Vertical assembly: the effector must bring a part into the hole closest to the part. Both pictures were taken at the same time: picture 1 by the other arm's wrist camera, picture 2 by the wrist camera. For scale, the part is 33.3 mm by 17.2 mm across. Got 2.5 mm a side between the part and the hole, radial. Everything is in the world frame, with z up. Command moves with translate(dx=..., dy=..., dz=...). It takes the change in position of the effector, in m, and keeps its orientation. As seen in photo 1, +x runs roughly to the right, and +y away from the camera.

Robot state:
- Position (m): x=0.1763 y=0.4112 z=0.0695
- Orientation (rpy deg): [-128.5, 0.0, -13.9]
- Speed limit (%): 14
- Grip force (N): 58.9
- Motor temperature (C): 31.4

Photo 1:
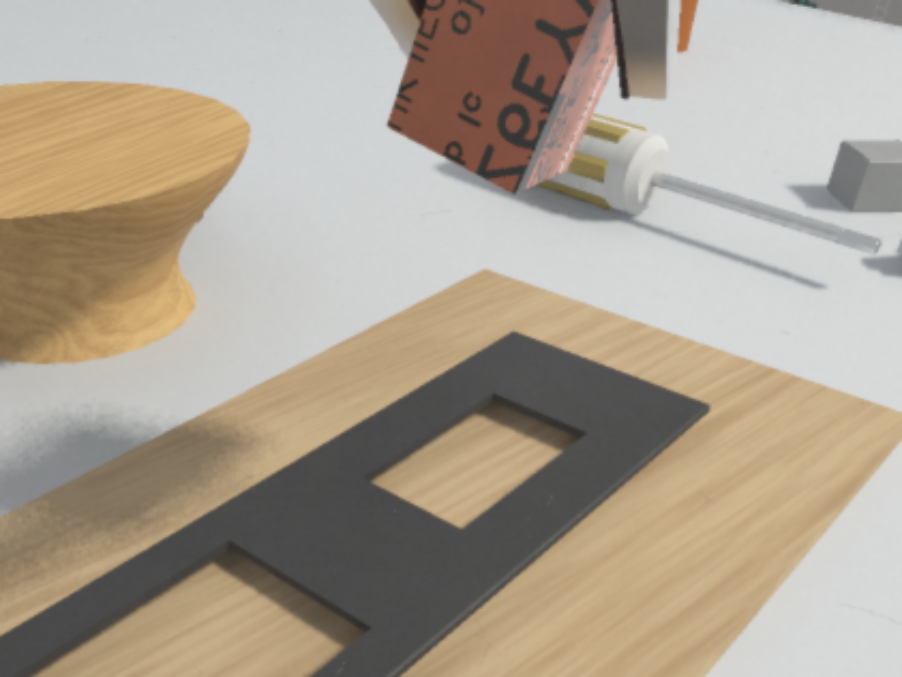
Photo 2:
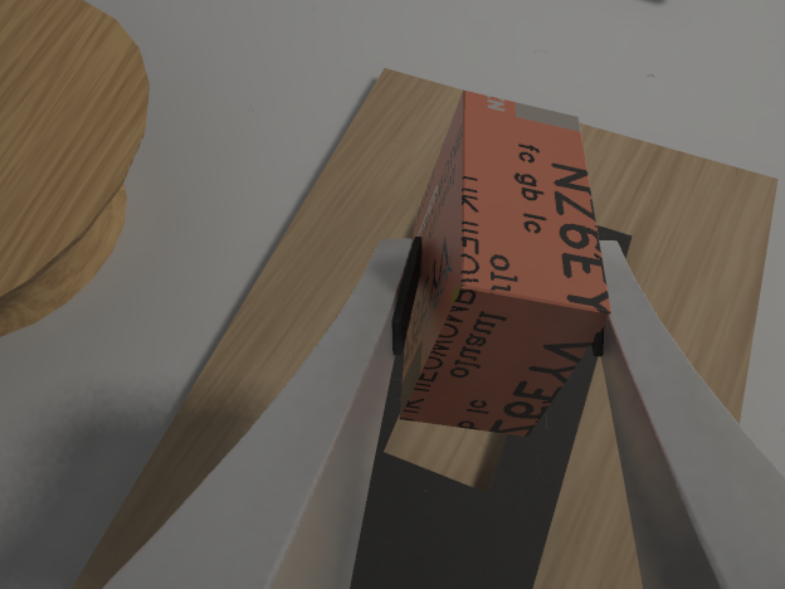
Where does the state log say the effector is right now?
x=0.1763 y=0.4112 z=0.0695
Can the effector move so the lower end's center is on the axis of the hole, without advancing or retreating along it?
translate(dx=0.0014, dy=0.0093, dz=0.0000)
